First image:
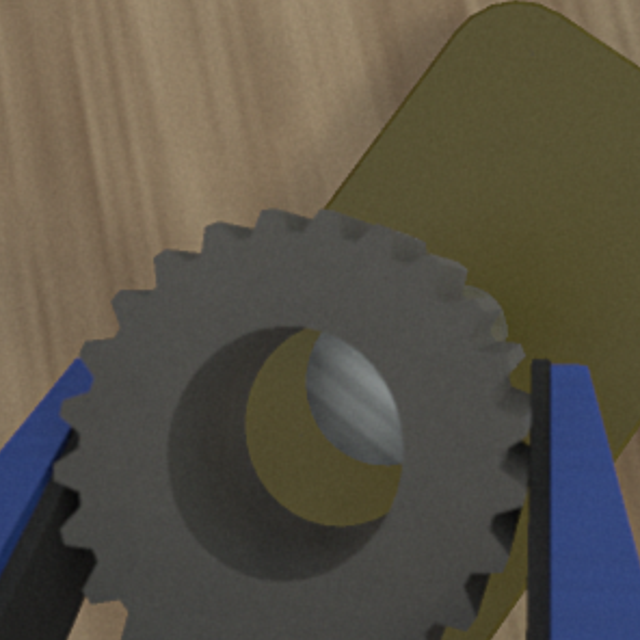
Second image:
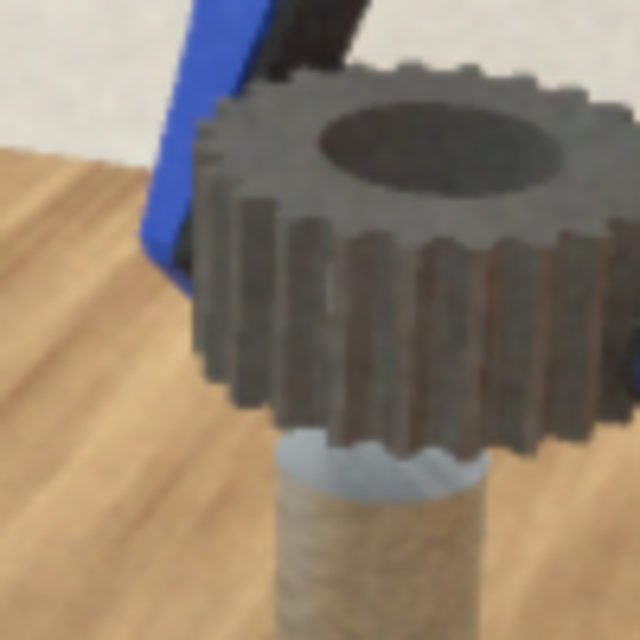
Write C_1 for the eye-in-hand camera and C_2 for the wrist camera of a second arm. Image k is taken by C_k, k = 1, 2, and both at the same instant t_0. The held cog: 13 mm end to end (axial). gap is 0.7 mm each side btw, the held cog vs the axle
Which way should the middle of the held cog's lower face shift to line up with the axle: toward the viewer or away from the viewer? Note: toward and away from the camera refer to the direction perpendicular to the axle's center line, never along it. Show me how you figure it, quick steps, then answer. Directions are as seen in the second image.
The second image: leading end at (432, 348), axle at (382, 454)
The first image: leading end at (340, 421), axle at (385, 380)
Let g be the gap along the axis, d the offset away from the second image's camera, and s the offset to the right in the second image
s ≈ 2.8 mm
In the second image it looks 6.6 mm out along the axis: 0.9 g + 0.44 d = 6.6
In the first image it looks 0.7 mm across the axis (down is positive): 1.0 d - 0.08 s = 0.7
Solving: g = 6.9 mm, d = 0.9 mm
=> toward
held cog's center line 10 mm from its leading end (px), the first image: (298, 442)
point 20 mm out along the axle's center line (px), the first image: (321, 422)
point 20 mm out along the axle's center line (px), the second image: (393, 144)
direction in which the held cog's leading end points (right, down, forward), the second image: [-0.10, 0.85, 0.52]
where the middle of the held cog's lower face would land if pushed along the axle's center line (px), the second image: (427, 450)
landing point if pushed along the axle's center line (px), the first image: (360, 407)
